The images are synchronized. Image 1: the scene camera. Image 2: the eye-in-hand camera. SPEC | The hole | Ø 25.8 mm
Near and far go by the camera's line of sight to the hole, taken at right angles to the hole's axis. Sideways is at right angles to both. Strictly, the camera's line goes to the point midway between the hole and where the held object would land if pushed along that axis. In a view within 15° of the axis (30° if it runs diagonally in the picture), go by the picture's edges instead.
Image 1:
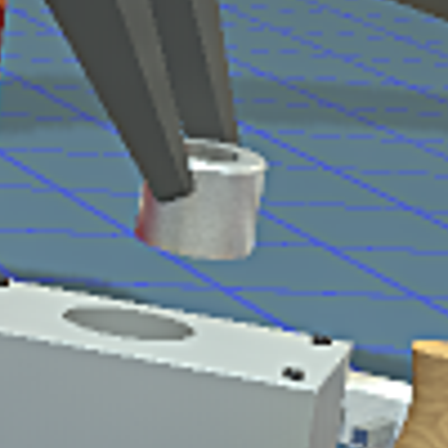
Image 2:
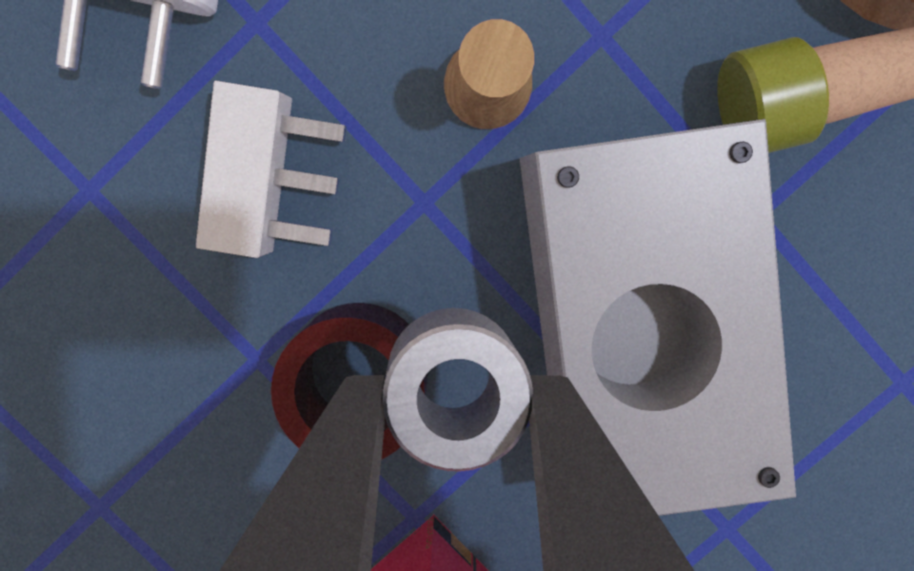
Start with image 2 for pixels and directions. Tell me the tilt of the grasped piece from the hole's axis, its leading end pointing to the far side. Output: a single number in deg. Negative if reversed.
0.0
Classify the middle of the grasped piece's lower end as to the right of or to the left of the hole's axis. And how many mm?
left, 36 mm
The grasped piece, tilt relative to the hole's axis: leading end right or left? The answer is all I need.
left
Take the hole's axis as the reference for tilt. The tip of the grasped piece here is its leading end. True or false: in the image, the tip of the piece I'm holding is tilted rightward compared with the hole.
False
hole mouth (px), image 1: (128, 323)
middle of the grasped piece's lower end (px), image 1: (193, 241)
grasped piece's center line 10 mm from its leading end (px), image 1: (200, 194)
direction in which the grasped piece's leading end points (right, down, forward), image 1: [-0.13, 0.95, 0.30]
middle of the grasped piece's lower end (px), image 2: (453, 372)
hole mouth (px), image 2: (656, 348)
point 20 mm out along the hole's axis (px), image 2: (688, 374)
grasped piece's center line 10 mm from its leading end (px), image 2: (455, 386)
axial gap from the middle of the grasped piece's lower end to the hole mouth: 10 mm
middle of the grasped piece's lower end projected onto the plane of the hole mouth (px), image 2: (453, 359)
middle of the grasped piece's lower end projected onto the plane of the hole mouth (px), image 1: (186, 289)
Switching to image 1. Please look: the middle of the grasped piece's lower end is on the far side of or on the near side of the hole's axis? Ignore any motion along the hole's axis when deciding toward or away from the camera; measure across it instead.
far side
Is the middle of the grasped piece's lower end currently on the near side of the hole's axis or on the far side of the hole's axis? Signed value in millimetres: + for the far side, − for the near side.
39
